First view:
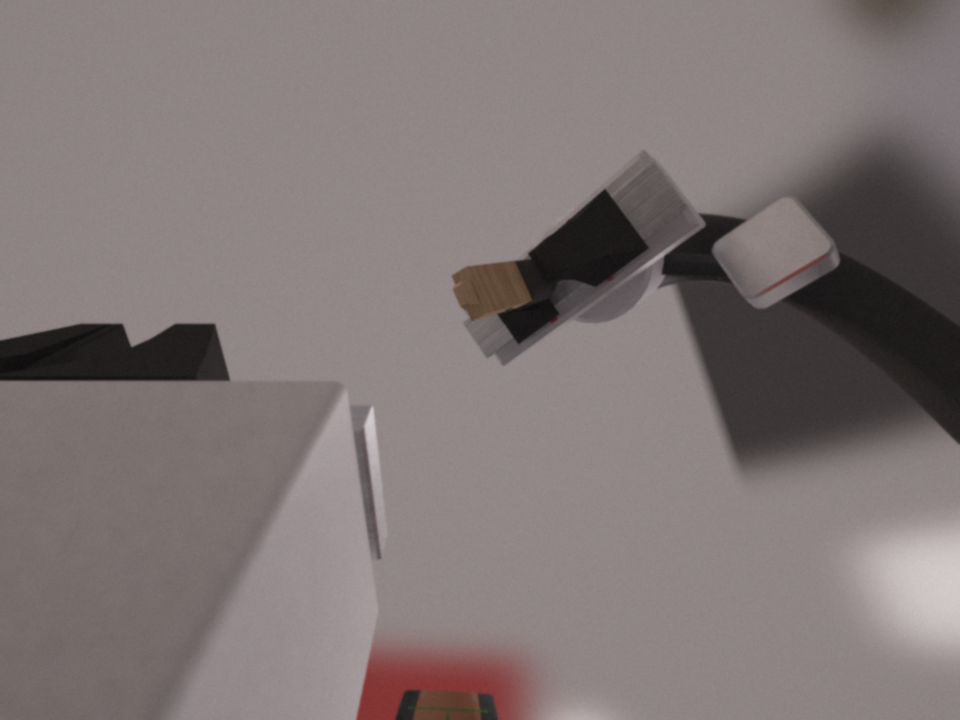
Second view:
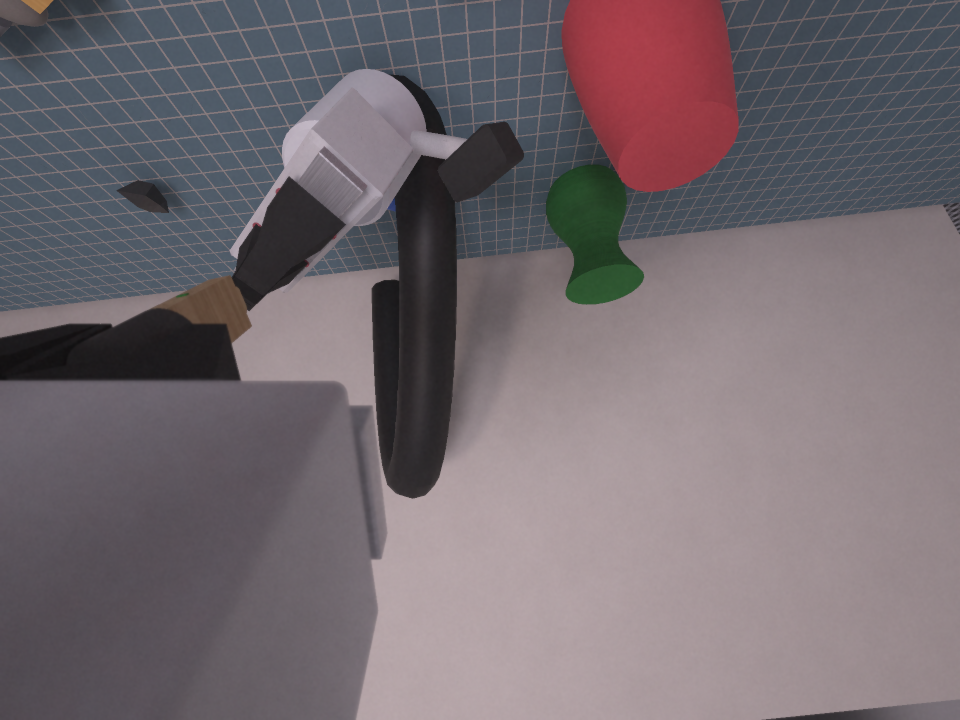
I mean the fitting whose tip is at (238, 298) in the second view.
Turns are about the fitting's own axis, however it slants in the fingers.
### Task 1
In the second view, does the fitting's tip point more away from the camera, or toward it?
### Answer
away
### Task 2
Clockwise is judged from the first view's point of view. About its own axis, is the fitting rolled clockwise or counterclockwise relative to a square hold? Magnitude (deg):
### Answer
11° clockwise
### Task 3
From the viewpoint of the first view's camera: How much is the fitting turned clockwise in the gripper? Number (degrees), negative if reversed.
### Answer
11
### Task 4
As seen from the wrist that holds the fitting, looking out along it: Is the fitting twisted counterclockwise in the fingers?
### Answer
yes
